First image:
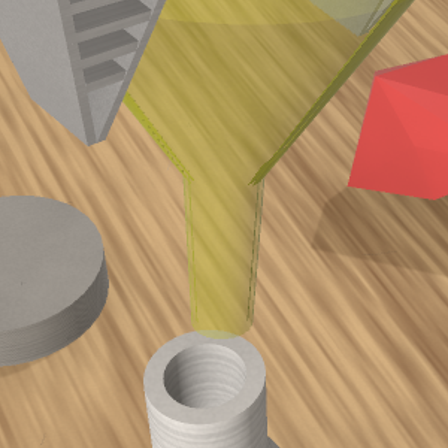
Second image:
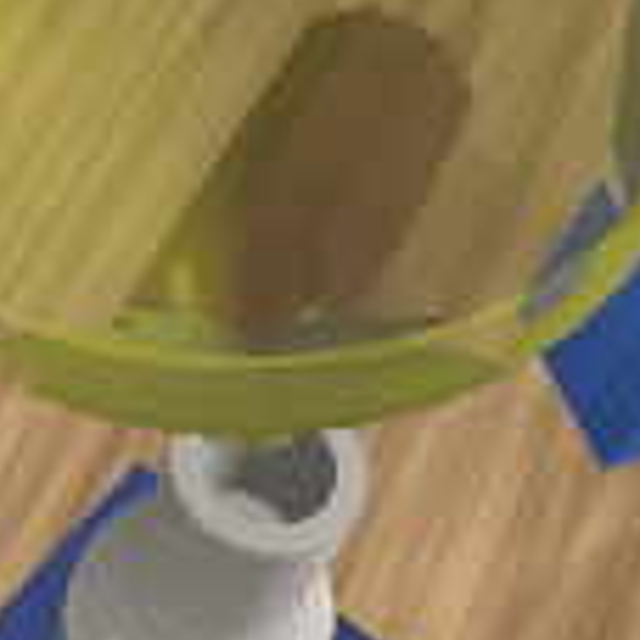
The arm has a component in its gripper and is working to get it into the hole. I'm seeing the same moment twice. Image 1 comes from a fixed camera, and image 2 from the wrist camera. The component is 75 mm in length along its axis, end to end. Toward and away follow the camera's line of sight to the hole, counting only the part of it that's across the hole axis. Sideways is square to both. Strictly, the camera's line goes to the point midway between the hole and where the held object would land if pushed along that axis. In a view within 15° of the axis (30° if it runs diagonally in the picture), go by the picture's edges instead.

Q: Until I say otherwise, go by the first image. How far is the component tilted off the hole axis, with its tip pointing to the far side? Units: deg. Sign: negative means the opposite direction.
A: -13
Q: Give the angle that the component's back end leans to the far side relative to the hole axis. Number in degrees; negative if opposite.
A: +13
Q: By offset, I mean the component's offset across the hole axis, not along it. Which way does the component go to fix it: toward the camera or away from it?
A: Toward the camera, 3 mm.
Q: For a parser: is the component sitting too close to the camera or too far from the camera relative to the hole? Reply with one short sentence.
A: It is too far from the camera.
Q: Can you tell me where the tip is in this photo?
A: (222, 321)
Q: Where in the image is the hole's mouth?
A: (205, 375)
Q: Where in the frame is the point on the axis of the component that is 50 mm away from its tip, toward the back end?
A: (225, 49)
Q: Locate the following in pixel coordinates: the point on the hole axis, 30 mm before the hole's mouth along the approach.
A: (195, 254)
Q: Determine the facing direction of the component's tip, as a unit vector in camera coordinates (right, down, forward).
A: [-0.10, 0.88, 0.47]
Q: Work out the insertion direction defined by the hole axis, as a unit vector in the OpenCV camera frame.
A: [-0.08, 0.74, 0.66]
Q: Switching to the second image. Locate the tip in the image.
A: (247, 409)
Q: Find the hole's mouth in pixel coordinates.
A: (270, 464)
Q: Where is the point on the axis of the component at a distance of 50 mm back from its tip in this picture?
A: (247, 148)
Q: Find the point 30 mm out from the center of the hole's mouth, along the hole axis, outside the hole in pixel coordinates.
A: (341, 314)
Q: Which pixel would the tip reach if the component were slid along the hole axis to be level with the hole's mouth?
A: (226, 457)
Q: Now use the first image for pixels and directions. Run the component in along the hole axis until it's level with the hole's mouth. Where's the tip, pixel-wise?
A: (224, 360)
